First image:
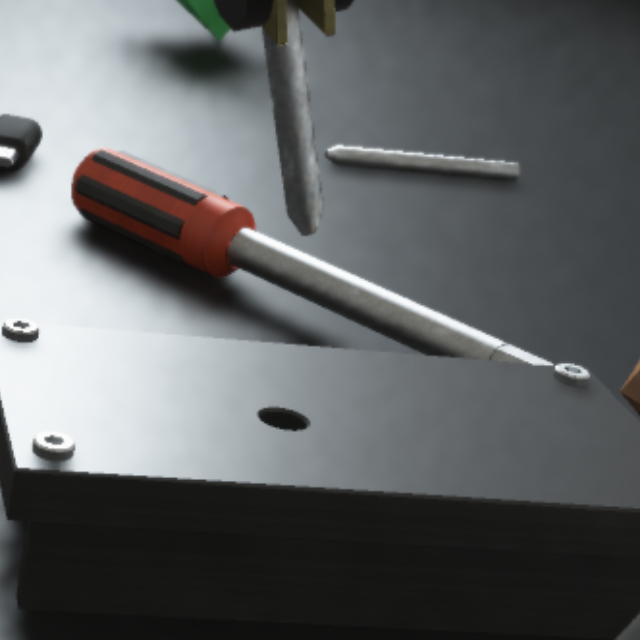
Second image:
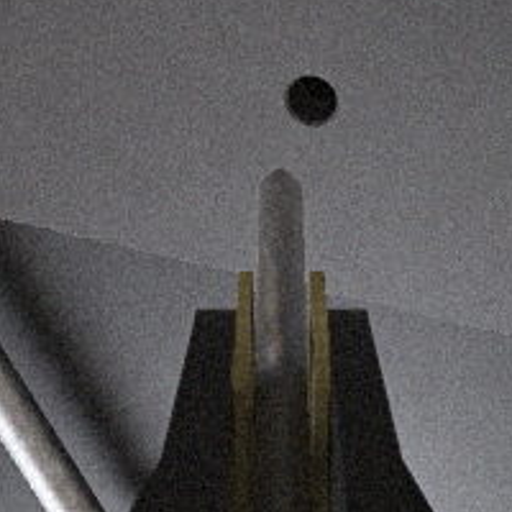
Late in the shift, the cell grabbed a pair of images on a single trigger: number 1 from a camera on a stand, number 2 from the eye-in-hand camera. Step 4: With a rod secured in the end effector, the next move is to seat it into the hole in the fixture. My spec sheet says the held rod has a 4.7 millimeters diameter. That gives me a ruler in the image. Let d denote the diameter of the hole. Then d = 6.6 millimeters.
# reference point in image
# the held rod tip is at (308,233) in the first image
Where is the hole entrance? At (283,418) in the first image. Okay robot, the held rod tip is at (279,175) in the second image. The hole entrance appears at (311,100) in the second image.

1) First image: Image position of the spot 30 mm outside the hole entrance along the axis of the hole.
(329,211)
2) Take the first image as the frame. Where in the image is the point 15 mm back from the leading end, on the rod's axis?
(292,116)
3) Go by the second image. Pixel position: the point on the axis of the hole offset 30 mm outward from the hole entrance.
(240,210)
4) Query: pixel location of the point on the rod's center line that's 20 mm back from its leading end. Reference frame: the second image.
(280,312)
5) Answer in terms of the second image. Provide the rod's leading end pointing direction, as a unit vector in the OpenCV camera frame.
[0.00, -0.50, 0.87]
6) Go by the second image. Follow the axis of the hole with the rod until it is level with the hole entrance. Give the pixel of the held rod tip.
(340,76)
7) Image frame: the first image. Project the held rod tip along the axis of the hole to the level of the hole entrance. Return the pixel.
(266,429)
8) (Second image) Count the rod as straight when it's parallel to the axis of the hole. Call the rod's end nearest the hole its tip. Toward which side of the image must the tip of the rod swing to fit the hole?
Right
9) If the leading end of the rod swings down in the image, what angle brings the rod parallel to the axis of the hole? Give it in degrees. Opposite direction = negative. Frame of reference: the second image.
11
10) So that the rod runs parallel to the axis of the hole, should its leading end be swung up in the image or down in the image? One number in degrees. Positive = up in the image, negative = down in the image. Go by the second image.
-11
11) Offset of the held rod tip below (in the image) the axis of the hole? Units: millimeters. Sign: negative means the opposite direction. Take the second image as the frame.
-3.8
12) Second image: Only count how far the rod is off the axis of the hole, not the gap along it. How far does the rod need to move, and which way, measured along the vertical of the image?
3.8 mm toward the bottom
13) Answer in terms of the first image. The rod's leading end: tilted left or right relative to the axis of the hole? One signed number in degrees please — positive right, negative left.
19
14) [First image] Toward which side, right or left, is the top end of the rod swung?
left
